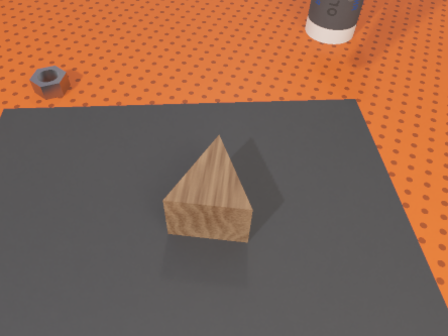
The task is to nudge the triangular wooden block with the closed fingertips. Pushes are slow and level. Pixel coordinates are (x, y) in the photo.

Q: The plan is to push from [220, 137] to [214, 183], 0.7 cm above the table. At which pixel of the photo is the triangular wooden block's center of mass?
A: [211, 197]

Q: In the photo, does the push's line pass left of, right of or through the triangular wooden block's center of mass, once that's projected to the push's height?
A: Through it

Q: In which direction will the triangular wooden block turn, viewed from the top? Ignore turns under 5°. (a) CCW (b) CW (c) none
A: c
